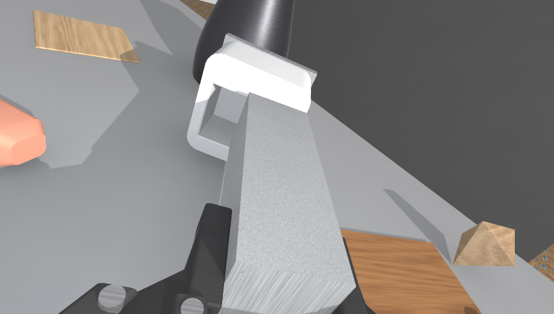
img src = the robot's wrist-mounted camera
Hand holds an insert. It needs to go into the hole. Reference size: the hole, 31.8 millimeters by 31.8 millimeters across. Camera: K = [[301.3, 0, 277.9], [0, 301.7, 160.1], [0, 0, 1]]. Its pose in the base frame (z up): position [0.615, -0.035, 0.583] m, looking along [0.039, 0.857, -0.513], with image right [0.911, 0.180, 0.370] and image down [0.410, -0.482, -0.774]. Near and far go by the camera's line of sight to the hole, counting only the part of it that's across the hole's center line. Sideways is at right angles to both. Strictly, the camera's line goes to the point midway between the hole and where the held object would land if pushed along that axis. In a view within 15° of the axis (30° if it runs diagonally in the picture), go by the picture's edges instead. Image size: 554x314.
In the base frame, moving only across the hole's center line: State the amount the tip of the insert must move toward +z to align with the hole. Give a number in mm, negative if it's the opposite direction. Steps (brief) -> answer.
Move to the right ≈ -17.8 mm, along [1.00, 0.09, -0.03]
Move away from the viewer ≈ 7.0 mm, along [-0.03, 0.00, -1.00]
z: -17.8 × -0.03 + 7.0 × -1.0 = -6.5 mm
So: -6.5

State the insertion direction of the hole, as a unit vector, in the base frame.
[-0.09, 1.00, 0.00]

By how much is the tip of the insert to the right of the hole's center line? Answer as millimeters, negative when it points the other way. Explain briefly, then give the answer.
Tip at [267, 128], hole at [233, 122]
Gap along the axis ≈ 4.1 mm
Pushed straight in, it lands at [268, 125]
Its miss has a component of 33.6 px to the right
Scale that way ≈ 1.89 px/mm
Offset = 33.6 / 1.89 = 17.8 mm
So: 17.8

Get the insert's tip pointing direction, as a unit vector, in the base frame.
[-0.25, 0.97, 0.00]

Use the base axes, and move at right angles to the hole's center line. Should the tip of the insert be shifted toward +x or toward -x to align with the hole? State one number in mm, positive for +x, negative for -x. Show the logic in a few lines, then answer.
Move to the right ≈ -17.8 mm, along [1.00, 0.09, -0.03]
Move away from the viewer ≈ 7.0 mm, along [-0.03, 0.00, -1.00]
x: -17.8 × 1.0 + 7.0 × -0.03 = -18.0 mm
So: -18.0

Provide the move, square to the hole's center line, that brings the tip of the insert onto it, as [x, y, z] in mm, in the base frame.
[-17.9, -1.6, -6.4]

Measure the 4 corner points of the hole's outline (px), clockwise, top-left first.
[212, 83], [271, 108], [251, 156], [197, 135]

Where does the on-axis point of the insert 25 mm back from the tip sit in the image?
[268, 155]

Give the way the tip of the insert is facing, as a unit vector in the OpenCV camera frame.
[-0.05, -0.57, 0.82]

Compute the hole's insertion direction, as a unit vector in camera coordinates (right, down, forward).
[0.10, -0.52, 0.85]

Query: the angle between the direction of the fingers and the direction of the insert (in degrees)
0

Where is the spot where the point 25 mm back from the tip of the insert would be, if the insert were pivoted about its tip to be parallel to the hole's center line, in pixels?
[260, 152]

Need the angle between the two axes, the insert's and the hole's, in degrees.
9
